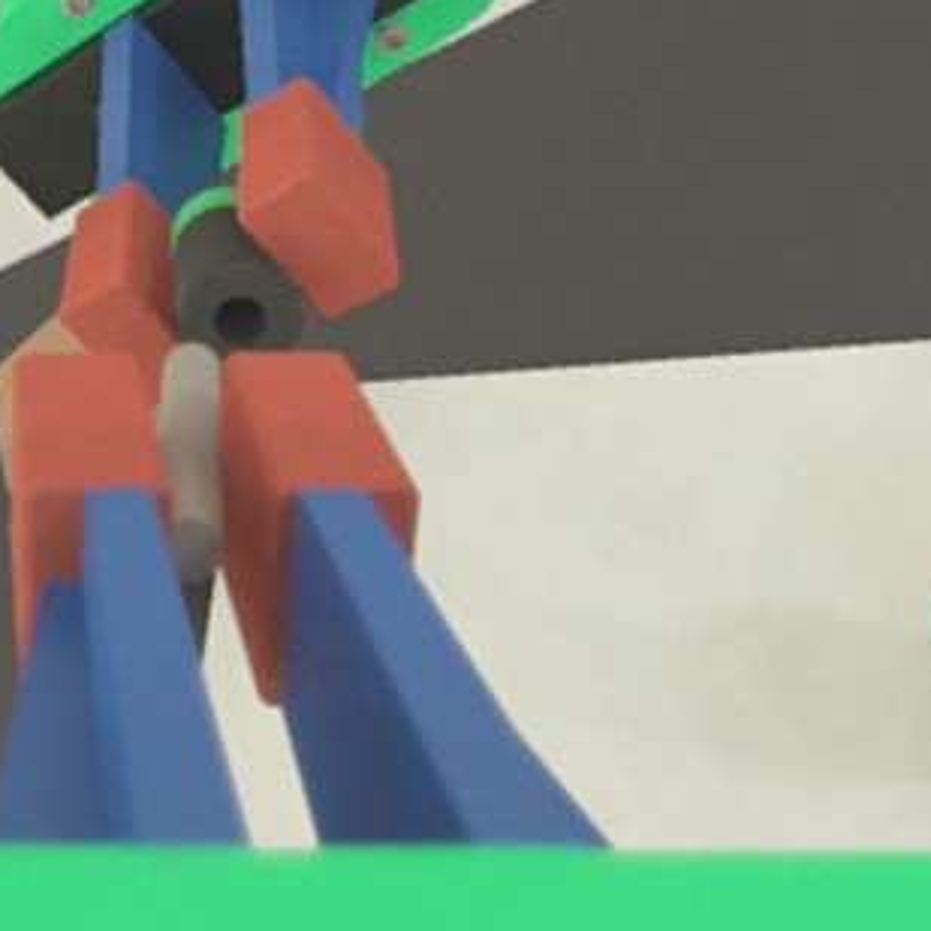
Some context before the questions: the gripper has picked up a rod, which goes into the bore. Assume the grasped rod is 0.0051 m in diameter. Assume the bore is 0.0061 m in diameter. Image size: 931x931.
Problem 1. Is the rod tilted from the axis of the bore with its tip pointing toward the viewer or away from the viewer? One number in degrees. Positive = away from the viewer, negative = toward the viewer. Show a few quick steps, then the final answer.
If it were straight, the rod would be seen about 28° from end-on
It's seen about 22° from end-on
Its tail end leans 28 - 22 = 6° toward the viewer, so its tip points away from the viewer
So: 6
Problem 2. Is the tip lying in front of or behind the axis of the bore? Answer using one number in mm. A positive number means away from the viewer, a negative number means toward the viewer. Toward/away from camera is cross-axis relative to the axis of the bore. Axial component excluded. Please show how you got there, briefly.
Tip at (192, 369), bore at (240, 320)
Gap along the axis ≈ 27.9 mm
Pushed straight in, it lands at (179, 249)
Its miss has a component of 79.1 px toward the viewer
Scale that way ≈ 8.25 px/mm
Offset = 79.1 / 8.25 = 9.6 mm
So: -9.6
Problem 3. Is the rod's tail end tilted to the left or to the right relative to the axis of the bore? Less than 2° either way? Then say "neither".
Left
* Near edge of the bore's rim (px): (237, 296)
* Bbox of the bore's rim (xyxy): [212, 296, 268, 345]
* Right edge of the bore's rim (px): (268, 317)
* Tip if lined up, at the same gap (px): (263, 452)
